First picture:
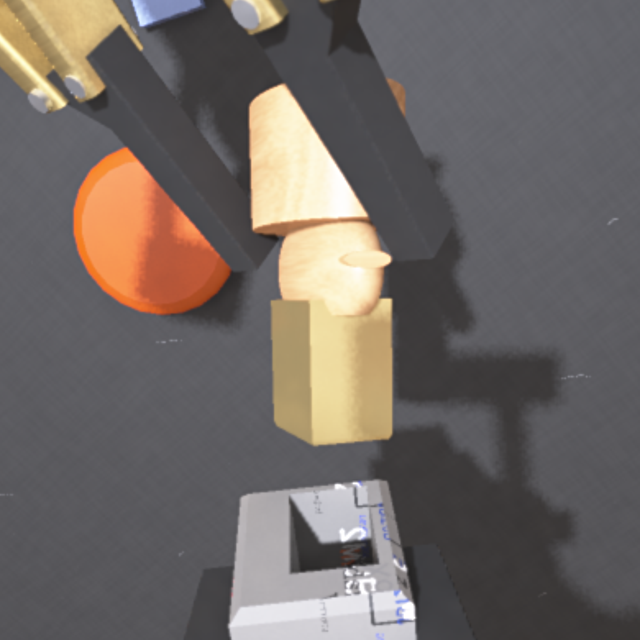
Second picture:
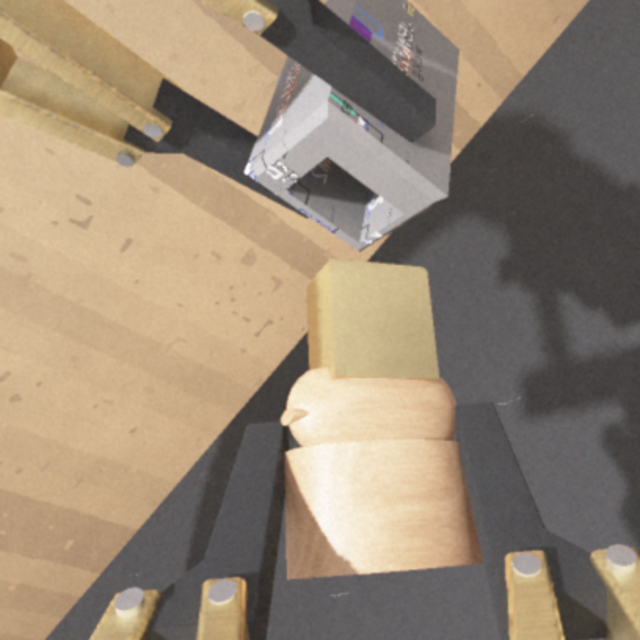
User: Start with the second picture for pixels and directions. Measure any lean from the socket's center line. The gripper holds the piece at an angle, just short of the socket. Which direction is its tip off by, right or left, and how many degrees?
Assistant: Left, 14 degrees

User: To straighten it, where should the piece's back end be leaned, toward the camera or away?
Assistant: It should be leaned toward the camera.

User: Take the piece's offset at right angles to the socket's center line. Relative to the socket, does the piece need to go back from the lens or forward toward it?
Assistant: Forward toward the lens, 8.4 mm.

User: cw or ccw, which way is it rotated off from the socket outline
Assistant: ccw

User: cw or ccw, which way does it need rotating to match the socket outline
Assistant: cw

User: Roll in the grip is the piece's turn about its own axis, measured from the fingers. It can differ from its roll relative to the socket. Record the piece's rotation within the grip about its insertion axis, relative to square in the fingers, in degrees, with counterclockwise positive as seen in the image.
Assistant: -26°

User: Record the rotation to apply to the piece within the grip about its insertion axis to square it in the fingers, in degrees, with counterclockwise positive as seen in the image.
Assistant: +26°

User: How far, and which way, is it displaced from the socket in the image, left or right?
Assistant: 8.9 mm right

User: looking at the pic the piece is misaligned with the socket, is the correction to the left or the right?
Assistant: to the left

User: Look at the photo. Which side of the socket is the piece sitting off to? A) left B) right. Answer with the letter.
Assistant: B
